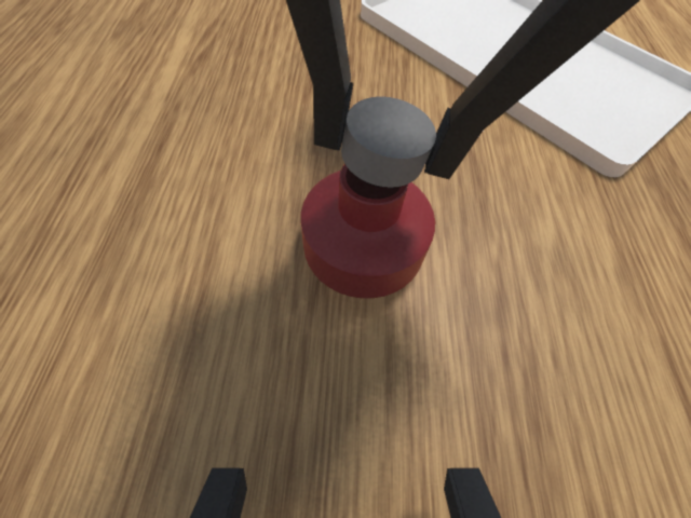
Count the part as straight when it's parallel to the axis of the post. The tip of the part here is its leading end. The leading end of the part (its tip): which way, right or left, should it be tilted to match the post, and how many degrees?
Right, 6°

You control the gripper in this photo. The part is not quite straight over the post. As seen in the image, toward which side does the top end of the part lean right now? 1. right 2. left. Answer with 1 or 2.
1

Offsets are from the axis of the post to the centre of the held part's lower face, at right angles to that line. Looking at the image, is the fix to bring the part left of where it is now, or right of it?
The fix is to bring it left.

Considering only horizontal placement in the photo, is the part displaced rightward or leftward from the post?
It's displaced rightward.

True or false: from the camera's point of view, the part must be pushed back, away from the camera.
False

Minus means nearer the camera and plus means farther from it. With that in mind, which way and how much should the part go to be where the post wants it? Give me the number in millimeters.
-2.4 mm

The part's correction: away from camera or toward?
Toward the camera.

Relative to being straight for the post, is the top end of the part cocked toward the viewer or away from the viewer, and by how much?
Away from the viewer, 2°

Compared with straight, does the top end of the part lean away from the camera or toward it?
away
